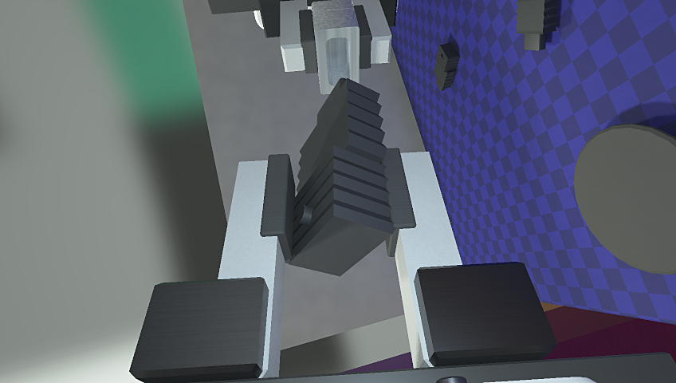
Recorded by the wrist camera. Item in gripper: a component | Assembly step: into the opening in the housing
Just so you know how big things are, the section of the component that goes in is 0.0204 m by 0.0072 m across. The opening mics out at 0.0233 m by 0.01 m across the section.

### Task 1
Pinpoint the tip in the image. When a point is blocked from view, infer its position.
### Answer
[336, 100]
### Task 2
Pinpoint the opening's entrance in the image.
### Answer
[338, 63]
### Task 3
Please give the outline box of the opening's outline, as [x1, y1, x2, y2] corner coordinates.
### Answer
[325, 37, 350, 86]
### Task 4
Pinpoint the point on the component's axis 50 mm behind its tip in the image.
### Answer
[337, 208]
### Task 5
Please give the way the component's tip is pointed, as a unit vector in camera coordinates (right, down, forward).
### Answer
[-0.01, -0.78, 0.63]
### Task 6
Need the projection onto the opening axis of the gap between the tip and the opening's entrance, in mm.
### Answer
29.8 mm
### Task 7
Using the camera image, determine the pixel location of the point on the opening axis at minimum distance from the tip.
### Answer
[346, 107]
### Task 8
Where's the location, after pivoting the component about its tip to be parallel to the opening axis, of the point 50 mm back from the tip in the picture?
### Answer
[353, 210]
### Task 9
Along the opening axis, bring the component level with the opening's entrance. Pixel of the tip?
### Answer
[329, 55]
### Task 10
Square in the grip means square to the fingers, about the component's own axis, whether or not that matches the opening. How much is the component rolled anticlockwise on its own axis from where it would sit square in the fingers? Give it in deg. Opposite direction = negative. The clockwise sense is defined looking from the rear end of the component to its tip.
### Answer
-31
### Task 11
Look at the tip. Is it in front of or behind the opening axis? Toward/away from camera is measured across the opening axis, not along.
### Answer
in front
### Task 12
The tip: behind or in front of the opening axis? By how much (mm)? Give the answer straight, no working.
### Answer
in front, 4.4 mm
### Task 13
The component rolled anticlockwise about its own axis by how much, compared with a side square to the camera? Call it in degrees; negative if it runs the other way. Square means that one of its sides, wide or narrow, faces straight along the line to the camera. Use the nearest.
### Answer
-29
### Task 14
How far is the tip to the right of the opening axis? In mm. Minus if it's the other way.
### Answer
-3.2
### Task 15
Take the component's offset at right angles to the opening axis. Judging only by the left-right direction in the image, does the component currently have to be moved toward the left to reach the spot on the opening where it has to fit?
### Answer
No
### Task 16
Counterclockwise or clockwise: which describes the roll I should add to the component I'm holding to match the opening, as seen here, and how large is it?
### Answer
Counterclockwise, 31°.
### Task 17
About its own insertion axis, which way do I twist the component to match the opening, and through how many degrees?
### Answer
Counterclockwise, through 31 degrees.
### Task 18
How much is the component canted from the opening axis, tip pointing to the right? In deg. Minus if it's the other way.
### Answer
5
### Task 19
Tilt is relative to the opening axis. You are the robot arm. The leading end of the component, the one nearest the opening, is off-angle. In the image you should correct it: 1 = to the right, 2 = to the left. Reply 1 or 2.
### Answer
2
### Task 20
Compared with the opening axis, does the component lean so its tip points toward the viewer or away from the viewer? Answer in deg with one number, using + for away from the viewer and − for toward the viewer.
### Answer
2
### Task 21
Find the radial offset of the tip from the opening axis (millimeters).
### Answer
5.4 mm
